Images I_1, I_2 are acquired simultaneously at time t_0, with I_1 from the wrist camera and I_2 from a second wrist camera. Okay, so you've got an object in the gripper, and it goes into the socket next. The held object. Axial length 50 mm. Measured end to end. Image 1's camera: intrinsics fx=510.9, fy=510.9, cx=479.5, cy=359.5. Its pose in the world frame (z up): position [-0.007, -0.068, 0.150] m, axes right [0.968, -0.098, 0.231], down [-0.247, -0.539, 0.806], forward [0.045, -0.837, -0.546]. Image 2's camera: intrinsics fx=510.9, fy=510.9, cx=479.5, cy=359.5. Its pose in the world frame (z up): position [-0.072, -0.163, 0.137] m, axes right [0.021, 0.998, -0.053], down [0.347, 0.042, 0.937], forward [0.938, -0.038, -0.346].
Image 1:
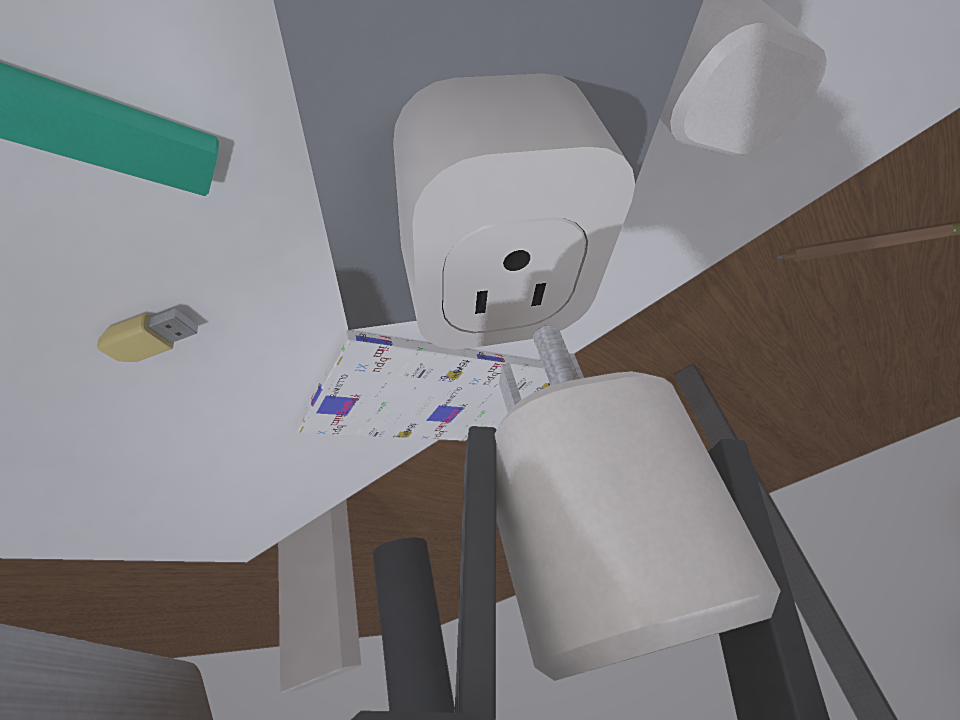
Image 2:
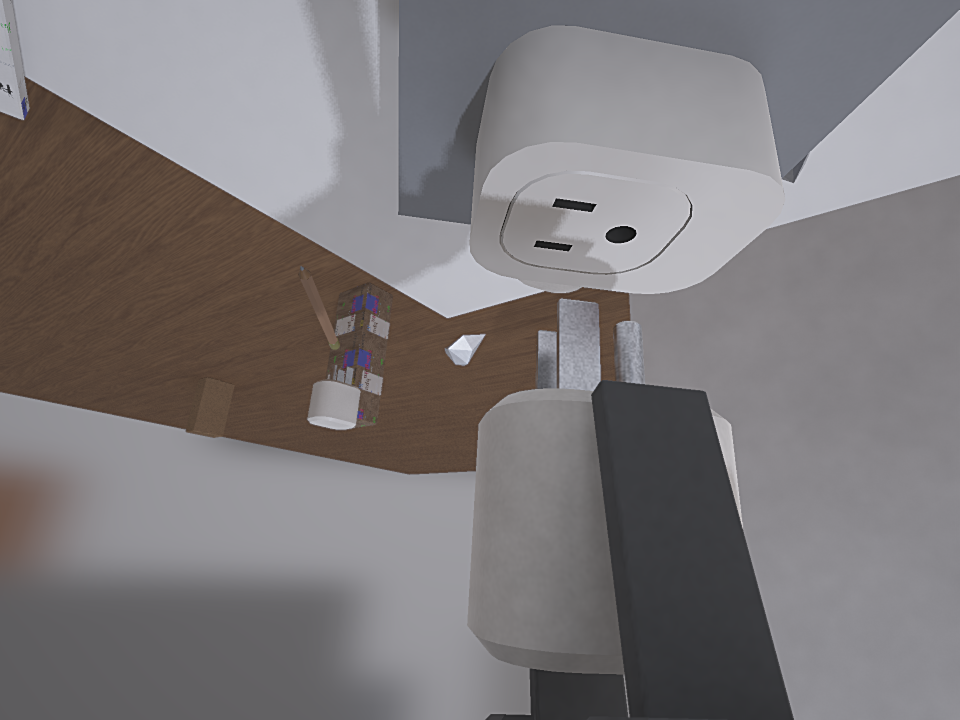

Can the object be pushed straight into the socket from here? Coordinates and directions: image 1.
Yes. It's lined up and straight, so slide it straight in.
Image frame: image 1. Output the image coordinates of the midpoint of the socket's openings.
[513, 281]
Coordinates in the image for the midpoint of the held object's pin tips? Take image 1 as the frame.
[539, 351]
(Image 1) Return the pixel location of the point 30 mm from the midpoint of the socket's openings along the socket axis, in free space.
[559, 407]
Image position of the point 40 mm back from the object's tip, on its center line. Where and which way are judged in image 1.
[623, 575]
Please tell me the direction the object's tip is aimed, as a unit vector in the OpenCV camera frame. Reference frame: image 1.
[-0.23, -0.81, 0.54]
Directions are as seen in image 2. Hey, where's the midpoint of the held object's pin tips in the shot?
[594, 321]
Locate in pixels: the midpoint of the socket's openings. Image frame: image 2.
[590, 230]
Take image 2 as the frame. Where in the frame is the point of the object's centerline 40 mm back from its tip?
[600, 575]
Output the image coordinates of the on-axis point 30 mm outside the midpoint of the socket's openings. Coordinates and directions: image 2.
[594, 387]
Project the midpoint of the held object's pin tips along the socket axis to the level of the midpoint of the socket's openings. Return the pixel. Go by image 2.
[591, 231]
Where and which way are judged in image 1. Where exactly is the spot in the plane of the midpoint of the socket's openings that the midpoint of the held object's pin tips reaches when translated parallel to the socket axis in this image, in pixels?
[513, 280]
